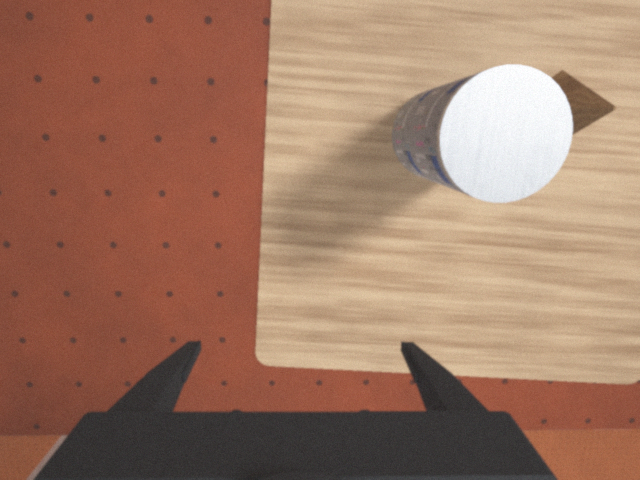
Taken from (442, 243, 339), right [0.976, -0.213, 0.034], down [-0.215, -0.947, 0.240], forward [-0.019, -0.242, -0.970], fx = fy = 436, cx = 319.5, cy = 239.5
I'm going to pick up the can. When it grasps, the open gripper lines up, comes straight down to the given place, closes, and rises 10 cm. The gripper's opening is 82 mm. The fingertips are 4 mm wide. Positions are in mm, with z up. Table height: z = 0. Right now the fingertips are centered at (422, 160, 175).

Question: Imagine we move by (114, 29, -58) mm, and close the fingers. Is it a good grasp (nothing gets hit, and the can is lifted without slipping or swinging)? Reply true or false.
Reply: false

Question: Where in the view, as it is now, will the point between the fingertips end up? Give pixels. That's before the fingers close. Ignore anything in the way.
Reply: (504, 196)

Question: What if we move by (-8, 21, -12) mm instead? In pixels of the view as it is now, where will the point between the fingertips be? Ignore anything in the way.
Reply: (272, 292)

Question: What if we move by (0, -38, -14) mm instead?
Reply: (320, 404)
